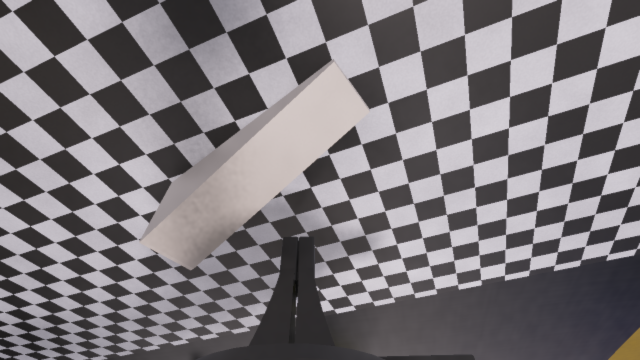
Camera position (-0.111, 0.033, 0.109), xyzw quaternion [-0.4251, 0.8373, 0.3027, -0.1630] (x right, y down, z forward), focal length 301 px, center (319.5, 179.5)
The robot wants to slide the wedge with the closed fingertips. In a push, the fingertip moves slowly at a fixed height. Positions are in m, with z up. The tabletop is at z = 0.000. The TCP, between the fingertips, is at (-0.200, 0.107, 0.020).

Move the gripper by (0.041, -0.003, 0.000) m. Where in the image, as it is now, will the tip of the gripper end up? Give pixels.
(240, 191)

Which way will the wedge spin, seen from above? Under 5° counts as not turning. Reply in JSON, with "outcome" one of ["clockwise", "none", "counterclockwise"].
{"outcome": "counterclockwise"}
